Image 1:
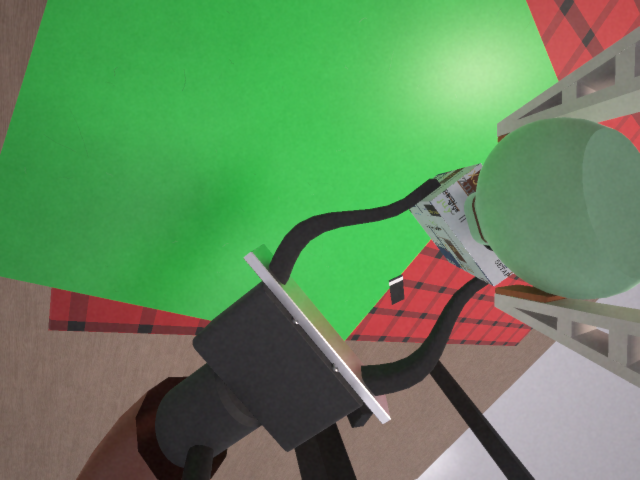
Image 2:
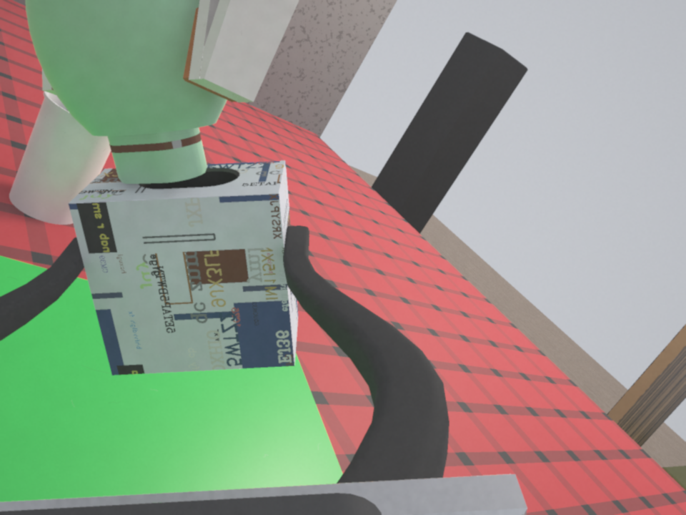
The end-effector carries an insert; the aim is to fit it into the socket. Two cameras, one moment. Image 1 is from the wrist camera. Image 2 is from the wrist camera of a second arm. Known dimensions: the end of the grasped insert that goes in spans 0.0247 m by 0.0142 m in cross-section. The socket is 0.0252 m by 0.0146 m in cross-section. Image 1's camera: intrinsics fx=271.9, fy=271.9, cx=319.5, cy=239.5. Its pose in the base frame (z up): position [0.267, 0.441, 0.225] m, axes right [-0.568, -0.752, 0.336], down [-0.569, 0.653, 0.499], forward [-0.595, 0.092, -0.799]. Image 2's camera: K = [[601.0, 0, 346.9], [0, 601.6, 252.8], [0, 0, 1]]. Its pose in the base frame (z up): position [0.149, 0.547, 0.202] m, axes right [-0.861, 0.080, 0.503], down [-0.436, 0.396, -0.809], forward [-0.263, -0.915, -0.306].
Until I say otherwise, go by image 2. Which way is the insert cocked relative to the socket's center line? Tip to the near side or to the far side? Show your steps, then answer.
Tip at [163, 176]
30 mm back along its center line: [134, 56]
If it were straight, that would be at [142, 57]
The difference has a component of 1.6 px to the far side
At about 0.52 px/mm, that's 1.6 / 0.52 = 3.1 mm
Its tail end leans asin(3.1 / 30) = 6° that way, so its tip points to the near side
Answer: near side

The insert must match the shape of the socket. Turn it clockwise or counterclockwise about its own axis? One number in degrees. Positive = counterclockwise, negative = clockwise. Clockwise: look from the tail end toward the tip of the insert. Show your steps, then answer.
Across its tip, its midline runs from [128, 177] to [200, 174]
Matched to the socket, that would run from [120, 181] to [207, 170]
So it's rolled about 22° clockwise
Answer: 22

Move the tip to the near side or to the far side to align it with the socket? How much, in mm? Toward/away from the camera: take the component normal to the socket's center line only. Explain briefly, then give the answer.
Image 2: tip at [163, 176], socket at [189, 177]
Image 1: tip at [481, 218], socket at [491, 225]
Let g be the gap along the axis, d the offset away from image 2's camera, and s the offset to the right in image 2
s ≈ -6.4 mm
In image 2 it looks 1.2 mm out along the axis: 0.95 g + 0.3 d + 0.01 s = 1.2
In image 1 it looks -2.5 mm across the axis (down is positive): -0.89 d + 0.46 s = -2.5
Solving: g = 1.5 mm, d = -0.5 mm
Answer: far side, 0.5 mm

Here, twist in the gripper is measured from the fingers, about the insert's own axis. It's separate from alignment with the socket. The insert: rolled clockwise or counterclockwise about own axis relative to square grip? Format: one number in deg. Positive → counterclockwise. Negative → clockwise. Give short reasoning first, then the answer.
Across its tip, its midline runs from [128, 177] to [200, 174]
Square in the fingers, that would run from [137, 174] to [192, 178]
So it's rolled about 16° counterclockwise
Answer: 16

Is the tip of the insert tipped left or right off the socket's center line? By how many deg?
right, 4°

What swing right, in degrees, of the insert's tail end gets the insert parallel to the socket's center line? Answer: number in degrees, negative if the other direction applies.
4
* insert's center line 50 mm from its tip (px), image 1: [584, 207]
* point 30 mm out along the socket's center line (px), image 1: [540, 232]
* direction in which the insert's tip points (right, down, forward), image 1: [0.04, -0.02, 1.00]
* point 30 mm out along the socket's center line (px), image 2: [171, 61]
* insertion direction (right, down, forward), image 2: [0.04, 0.90, 0.44]
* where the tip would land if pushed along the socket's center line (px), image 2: [164, 181]
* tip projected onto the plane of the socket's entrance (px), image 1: [480, 218]
